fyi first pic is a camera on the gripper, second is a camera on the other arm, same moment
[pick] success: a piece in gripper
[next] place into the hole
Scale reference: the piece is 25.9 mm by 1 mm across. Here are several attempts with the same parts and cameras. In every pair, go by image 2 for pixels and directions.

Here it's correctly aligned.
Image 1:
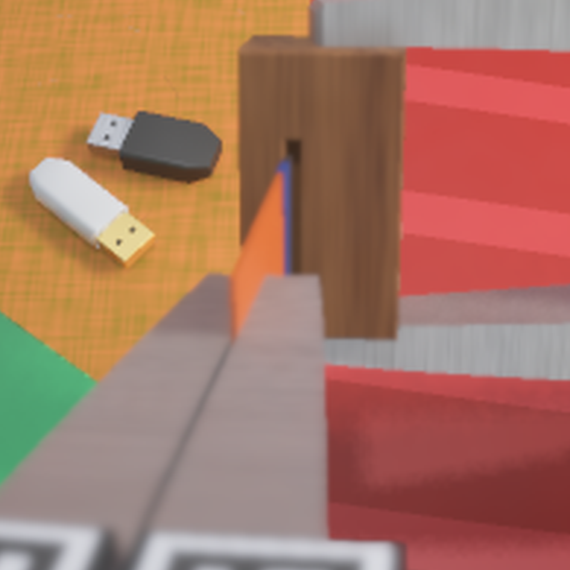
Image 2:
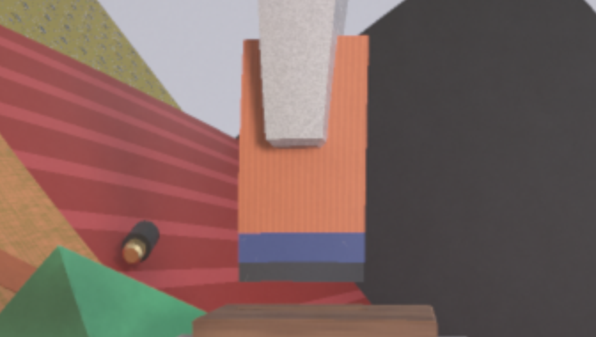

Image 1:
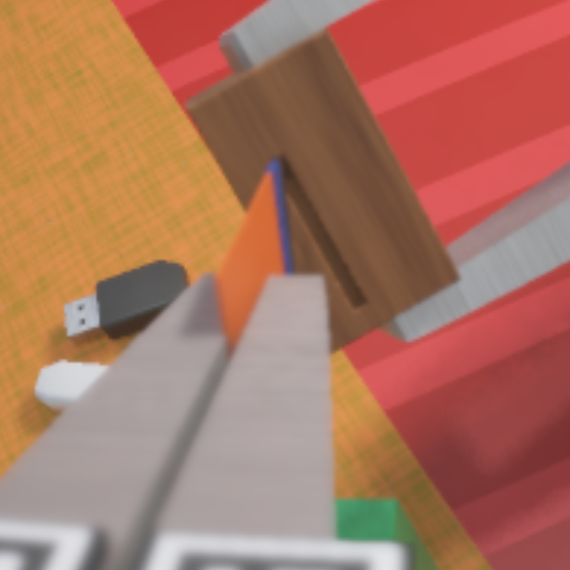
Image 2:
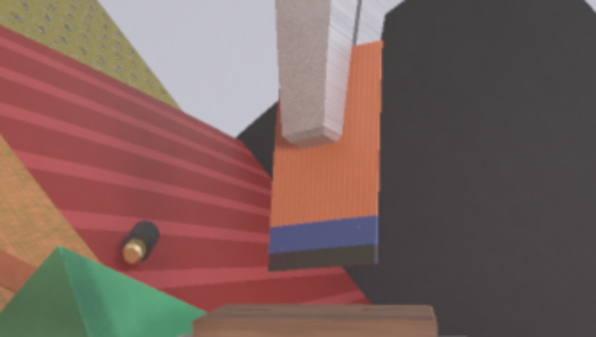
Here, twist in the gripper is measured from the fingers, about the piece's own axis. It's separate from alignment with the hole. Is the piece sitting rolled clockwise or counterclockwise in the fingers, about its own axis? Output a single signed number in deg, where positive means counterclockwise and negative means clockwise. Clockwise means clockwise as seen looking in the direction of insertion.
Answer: 6.5
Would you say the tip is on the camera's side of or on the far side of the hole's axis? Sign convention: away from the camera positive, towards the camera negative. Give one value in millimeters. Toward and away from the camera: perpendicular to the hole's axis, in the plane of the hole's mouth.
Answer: 3.9
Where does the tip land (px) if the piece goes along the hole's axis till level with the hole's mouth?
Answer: (320, 306)

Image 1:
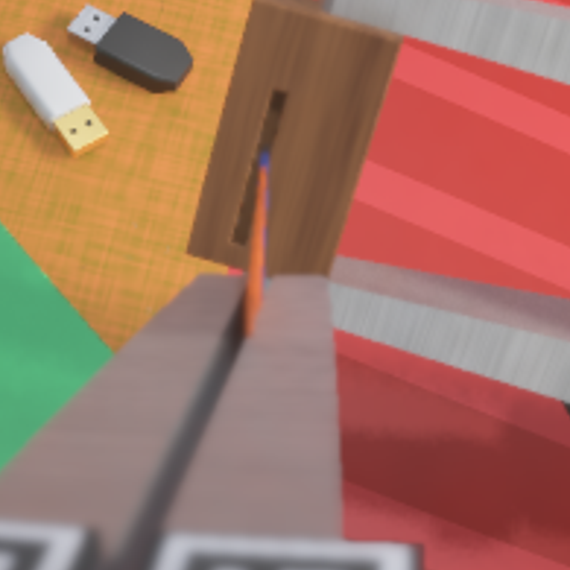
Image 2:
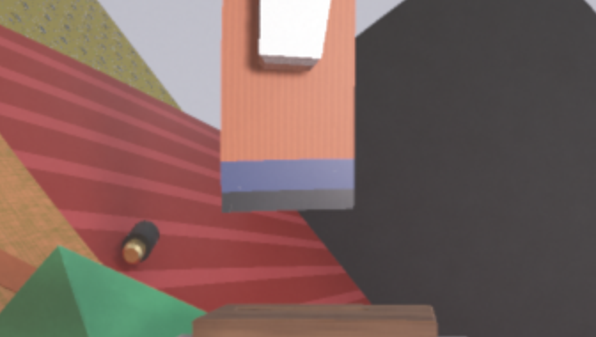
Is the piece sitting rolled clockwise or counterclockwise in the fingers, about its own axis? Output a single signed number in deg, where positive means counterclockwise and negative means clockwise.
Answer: -3.2
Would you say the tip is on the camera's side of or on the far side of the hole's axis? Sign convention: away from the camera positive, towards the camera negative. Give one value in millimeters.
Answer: -3.9
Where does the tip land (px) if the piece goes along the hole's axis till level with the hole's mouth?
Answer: (288, 311)

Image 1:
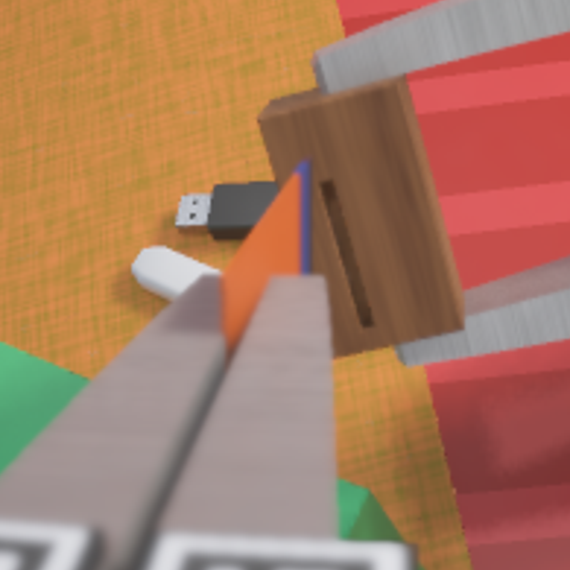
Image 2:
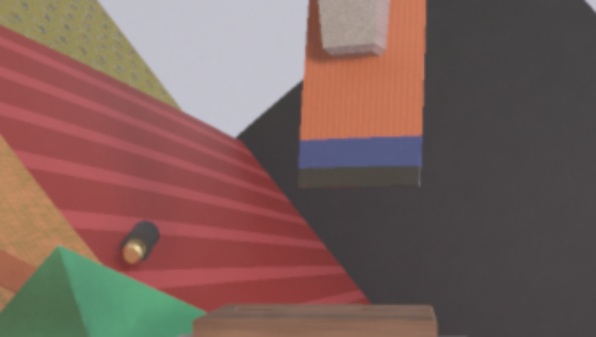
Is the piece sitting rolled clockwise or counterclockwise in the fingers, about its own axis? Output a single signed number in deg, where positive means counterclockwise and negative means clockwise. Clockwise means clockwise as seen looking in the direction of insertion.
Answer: 0.0
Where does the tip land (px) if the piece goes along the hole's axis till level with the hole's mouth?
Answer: (356, 308)

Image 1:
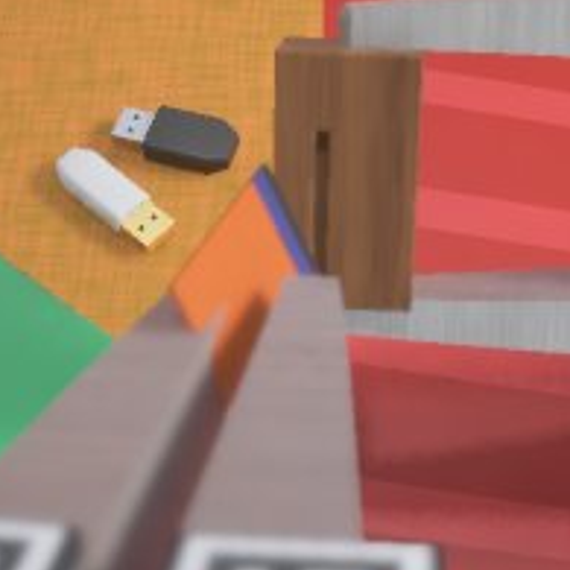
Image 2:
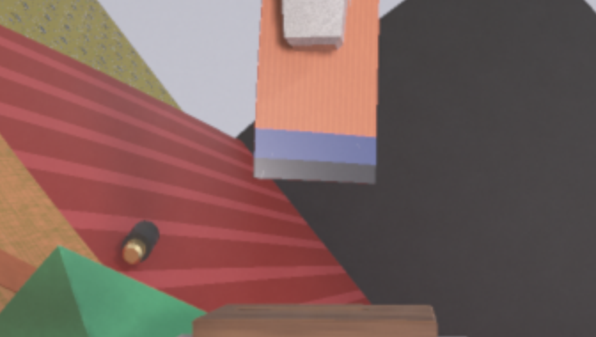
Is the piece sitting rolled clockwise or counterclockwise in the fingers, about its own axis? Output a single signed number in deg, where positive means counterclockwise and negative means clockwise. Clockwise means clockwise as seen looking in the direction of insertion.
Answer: 25.5
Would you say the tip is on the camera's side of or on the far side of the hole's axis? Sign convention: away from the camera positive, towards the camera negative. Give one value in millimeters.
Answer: 0.1
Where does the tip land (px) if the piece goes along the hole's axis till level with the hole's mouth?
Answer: (315, 308)
